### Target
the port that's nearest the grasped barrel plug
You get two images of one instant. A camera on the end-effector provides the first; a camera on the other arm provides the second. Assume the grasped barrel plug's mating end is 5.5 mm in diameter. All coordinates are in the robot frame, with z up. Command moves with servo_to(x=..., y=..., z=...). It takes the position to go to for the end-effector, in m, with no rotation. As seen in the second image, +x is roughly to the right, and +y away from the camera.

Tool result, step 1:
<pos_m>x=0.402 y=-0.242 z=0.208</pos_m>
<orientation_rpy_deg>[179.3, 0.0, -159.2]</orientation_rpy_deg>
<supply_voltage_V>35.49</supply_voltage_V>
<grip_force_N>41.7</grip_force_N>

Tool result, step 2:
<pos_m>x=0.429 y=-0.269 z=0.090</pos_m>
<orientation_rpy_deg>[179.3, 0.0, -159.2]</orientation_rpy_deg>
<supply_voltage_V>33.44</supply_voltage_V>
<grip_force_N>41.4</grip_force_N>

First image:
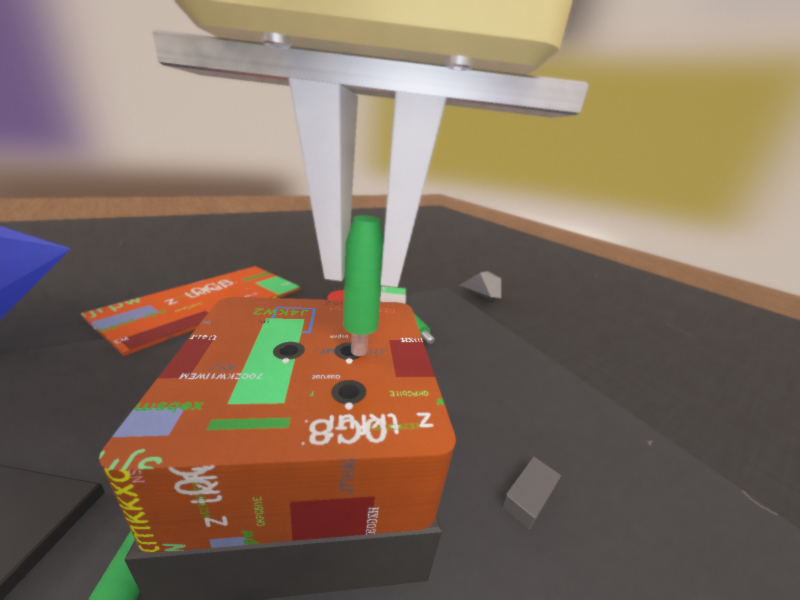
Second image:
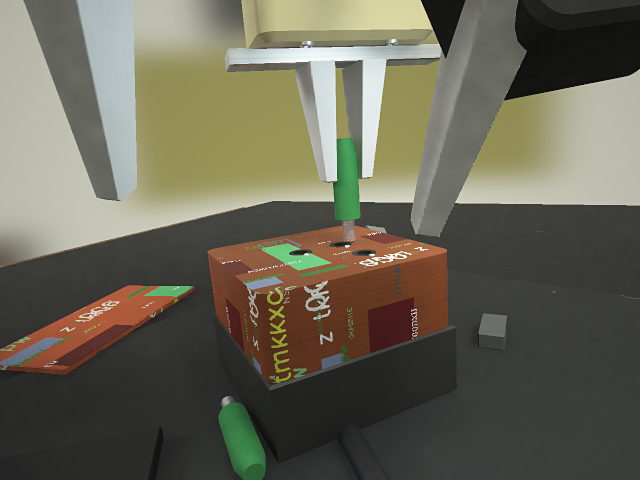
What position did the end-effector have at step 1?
x=0.402 y=-0.242 z=0.208
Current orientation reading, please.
[179.3, 0.0, -159.2]
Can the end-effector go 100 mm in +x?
servo_to(x=0.529, y=-0.269, z=0.090)
